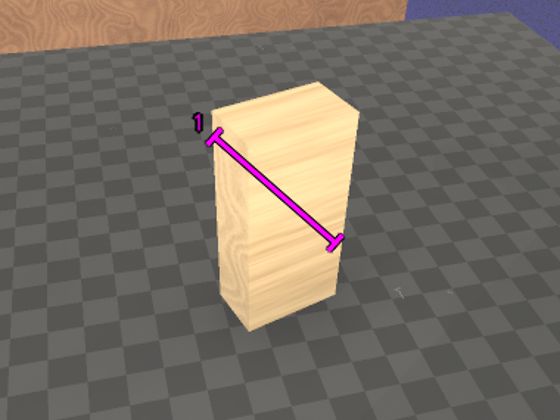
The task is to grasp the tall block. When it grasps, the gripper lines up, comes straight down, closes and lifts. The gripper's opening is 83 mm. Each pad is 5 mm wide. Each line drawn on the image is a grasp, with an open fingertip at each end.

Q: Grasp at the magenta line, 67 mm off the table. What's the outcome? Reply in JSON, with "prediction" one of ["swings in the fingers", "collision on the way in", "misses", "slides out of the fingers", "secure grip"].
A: {"prediction": "secure grip"}
